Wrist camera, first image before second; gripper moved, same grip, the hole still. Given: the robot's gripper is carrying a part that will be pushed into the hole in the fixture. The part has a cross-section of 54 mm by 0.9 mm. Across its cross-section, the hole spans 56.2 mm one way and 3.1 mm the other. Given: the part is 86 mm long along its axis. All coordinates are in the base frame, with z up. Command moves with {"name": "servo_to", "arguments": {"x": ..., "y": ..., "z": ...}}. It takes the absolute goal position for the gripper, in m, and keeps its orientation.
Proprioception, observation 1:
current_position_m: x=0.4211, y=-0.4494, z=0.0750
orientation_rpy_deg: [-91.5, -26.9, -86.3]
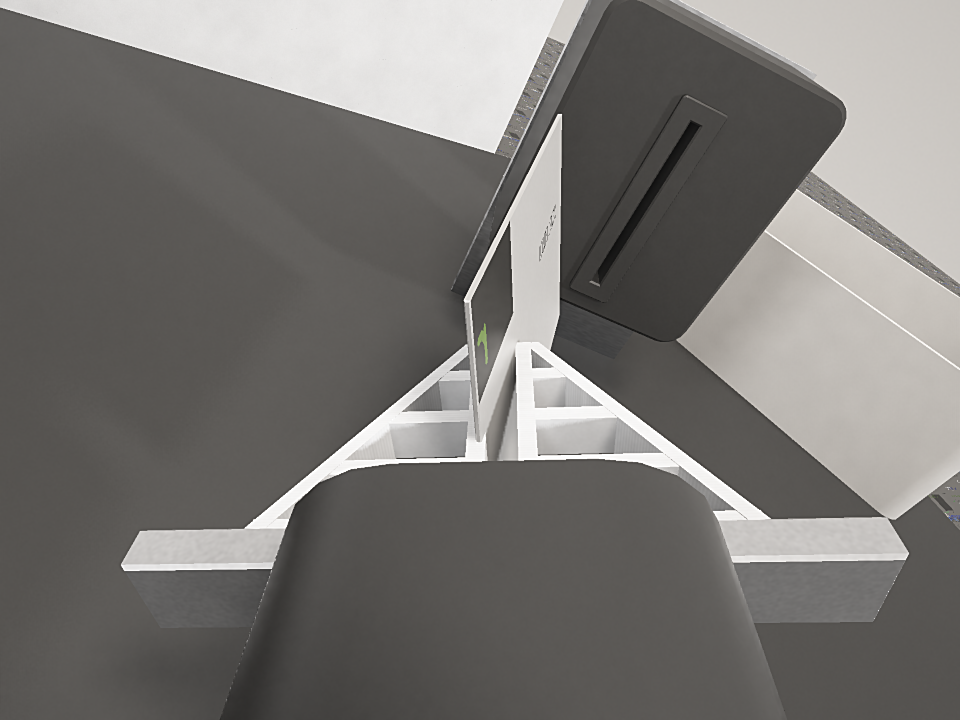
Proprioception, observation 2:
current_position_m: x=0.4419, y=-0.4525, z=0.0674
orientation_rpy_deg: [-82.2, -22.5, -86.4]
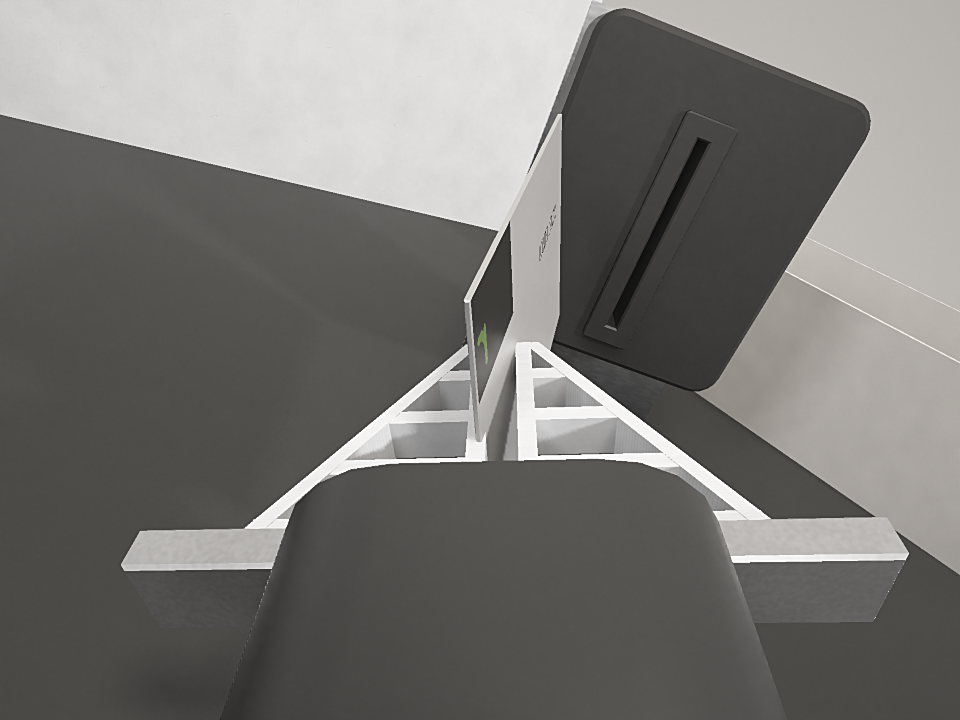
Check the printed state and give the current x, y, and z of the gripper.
x=0.4419, y=-0.4525, z=0.0674

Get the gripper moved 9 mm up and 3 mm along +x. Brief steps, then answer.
Now at x=0.4419, y=-0.4525, z=0.0674
Move by x=0.0030, y=0.0000, z=0.0090
x: 0.4419 + 0.0030 = 0.4449
y: -0.4525 + 0.0000 = -0.4525
z: 0.0674 + 0.0090 = 0.0764
Answer: {"name": "servo_to", "arguments": {"x": 0.4449, "y": -0.4525, "z": 0.0764}}

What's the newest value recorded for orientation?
[-82.2, -22.5, -86.4]
